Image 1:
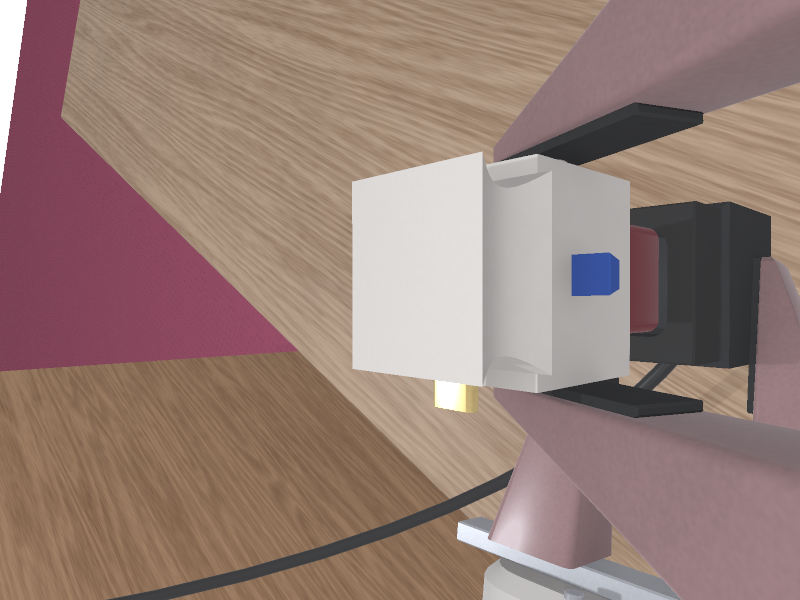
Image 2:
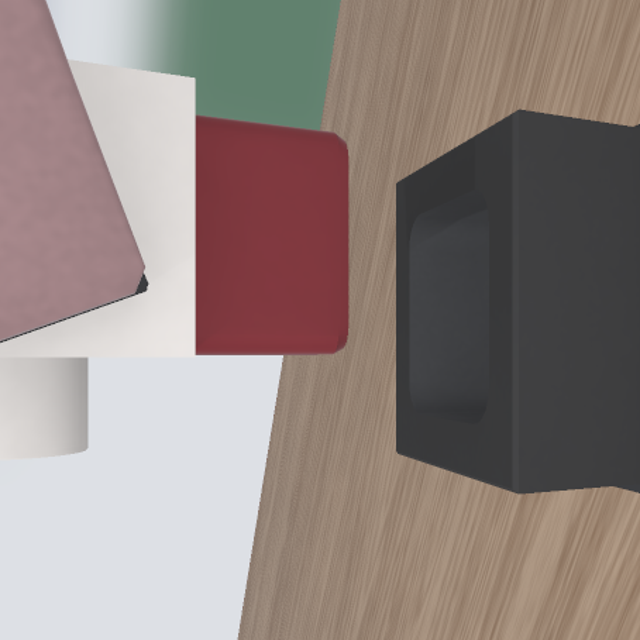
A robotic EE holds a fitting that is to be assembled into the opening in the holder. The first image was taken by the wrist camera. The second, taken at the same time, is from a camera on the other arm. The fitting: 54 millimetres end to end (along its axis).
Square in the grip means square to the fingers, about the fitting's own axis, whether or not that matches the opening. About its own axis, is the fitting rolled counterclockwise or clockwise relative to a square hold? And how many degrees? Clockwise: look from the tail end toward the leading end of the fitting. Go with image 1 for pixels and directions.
0°
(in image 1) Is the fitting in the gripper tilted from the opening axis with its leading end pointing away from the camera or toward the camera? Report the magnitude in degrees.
0°
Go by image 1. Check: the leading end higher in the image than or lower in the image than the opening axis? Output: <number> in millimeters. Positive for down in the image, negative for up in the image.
-1
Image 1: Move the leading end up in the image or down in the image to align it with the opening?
Down
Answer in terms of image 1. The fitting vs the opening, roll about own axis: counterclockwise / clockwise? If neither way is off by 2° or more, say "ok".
ok
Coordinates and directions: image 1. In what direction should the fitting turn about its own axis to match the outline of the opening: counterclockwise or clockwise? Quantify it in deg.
0°
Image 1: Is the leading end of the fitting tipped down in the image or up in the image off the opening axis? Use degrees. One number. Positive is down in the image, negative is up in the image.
-1
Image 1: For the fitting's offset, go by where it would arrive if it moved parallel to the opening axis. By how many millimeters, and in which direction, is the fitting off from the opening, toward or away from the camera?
5 mm toward the camera
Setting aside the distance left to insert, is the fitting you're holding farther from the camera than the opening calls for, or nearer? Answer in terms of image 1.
Nearer
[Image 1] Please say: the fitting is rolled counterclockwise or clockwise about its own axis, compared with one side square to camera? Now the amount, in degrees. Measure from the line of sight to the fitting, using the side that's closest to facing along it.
Counterclockwise, 4°
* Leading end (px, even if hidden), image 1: (611, 281)
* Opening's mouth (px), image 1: (615, 284)
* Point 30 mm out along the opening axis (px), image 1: (535, 280)
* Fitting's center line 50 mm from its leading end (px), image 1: (431, 273)
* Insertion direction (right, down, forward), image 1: [0.73, 0.01, 0.69]
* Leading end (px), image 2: (322, 253)
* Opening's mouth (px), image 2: (444, 311)
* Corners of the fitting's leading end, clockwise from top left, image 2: (301, 176), (348, 134), (348, 349), (301, 350)
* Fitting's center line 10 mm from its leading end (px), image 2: (208, 247)
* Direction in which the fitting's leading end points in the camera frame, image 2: [0.89, 0.00, 0.47]
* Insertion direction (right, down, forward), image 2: [0.89, 0.00, 0.46]
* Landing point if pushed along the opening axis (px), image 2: (443, 260)
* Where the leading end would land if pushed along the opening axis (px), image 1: (639, 282)
